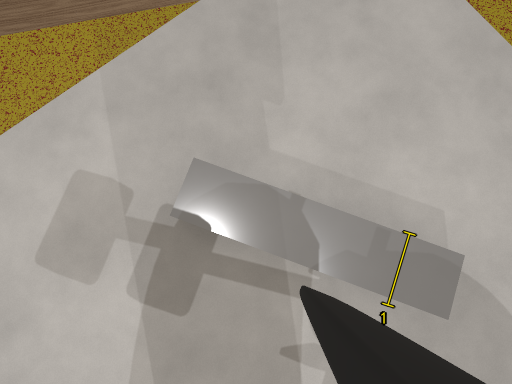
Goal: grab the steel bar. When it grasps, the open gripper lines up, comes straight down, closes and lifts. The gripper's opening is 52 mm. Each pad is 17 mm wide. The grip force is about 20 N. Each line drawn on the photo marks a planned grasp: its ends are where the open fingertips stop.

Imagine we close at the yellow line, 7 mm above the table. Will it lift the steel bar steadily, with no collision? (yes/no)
no
